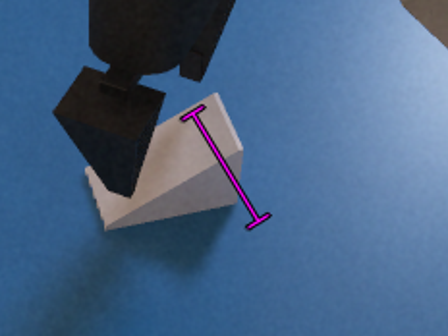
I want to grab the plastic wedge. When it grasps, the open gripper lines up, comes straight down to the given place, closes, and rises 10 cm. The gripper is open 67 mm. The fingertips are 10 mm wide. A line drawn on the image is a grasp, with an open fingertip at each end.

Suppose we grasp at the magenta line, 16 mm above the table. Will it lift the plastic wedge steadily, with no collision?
Yes.
